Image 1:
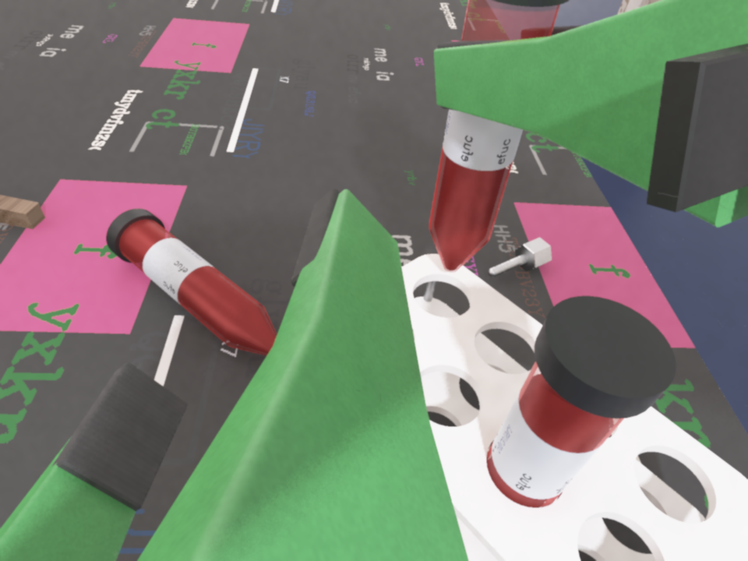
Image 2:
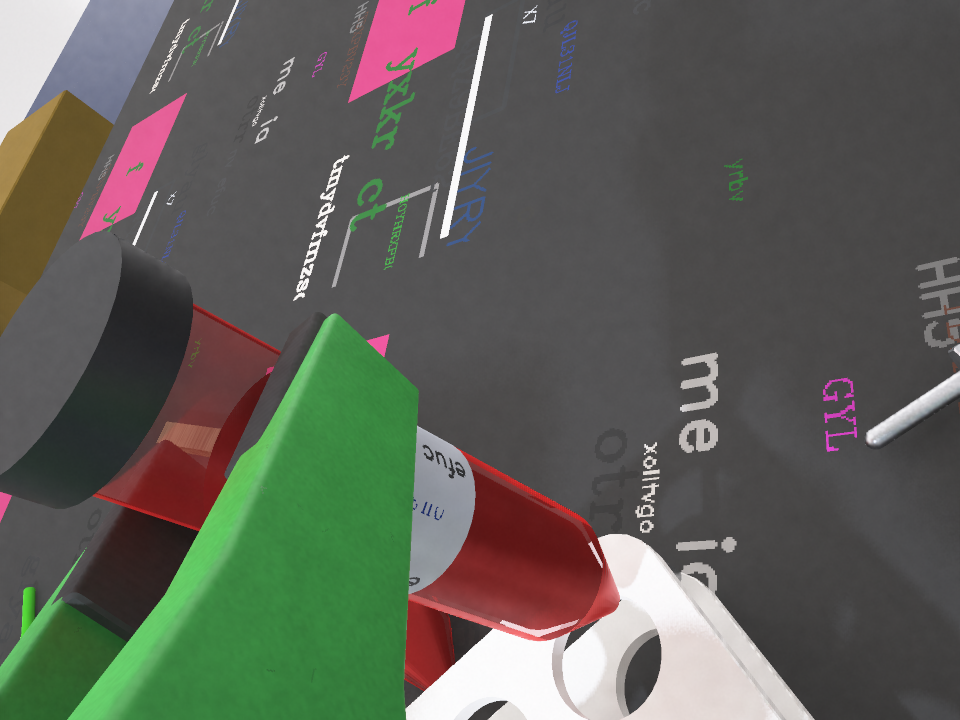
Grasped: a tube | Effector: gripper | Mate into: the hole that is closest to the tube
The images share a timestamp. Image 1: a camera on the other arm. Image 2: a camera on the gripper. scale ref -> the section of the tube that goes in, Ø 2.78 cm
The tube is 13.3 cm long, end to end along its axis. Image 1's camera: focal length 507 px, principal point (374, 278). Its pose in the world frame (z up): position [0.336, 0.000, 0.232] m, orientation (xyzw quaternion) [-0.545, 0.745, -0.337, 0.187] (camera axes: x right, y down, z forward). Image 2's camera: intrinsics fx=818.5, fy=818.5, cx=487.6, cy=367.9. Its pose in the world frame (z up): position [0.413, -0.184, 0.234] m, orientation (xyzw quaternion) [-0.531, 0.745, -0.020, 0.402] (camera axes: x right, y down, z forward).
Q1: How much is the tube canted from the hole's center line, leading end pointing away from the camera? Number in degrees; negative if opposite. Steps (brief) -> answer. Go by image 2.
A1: If it were straight, the tube would be seen about 32° from end-on
It's seen about 33° from end-on
Its tail end leans 33 - 32 = 1° farther from the camera, so its leading end points closer to the camera
So: -1

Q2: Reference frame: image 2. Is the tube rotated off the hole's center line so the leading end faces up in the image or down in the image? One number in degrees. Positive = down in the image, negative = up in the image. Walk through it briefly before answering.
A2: Leading end at (606, 599)
50 mm back along its center line: (469, 539)
If it were straight, that would be at (478, 528)
The difference has a component of 13.6 px down in the image
At about 5.41 px/mm, that's 13.6 / 5.41 = 2.5 mm
Its tail end leans asin(2.5 / 50) = 3° that way, so its leading end points up in the image
So: -3

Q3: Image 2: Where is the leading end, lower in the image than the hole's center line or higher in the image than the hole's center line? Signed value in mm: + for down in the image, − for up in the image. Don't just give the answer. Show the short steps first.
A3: Leading end at (606, 599), hole at (604, 655)
Gap along the axis ≈ 7.9 mm
Pushed straight in, it lands at (622, 608)
Its miss has a component of 50.9 px up in the image
Scale that way ≈ 4.38 px/mm
Offset = 50.9 / 4.38 = 11.6 mm
So: -11.6

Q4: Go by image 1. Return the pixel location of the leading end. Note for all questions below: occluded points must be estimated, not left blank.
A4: (450, 267)

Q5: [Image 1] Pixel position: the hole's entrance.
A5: (442, 294)

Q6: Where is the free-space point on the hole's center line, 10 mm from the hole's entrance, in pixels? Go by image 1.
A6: (446, 280)

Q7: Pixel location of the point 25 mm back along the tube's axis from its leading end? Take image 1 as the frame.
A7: (459, 228)

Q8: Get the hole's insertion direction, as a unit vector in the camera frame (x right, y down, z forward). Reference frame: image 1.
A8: [-0.09, 0.71, 0.70]

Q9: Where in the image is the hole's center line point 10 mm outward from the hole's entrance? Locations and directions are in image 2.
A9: (582, 646)

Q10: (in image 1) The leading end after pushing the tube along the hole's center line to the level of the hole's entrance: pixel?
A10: (447, 279)
